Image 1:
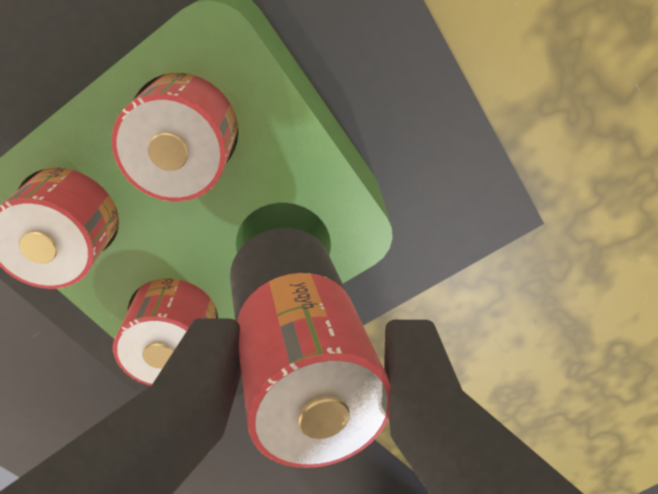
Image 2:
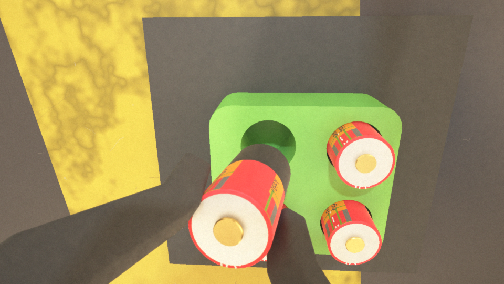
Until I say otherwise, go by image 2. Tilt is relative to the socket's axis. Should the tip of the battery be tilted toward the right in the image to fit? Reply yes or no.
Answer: no

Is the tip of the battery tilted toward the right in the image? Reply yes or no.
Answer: yes

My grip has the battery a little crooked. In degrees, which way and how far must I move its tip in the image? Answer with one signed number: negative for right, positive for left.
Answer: 10°

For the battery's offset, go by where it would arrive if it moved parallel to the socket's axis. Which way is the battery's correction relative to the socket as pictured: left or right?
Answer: Right

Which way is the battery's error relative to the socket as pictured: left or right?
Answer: Left

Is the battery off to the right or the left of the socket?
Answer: It's off to the left.

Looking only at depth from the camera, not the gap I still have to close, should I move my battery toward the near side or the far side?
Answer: Toward the near side.

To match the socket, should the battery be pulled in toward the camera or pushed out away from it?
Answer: Pulled in

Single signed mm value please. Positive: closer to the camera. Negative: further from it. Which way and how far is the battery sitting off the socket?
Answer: -3

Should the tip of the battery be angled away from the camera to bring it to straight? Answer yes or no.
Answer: no

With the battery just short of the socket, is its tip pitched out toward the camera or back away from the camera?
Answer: Back away from the camera
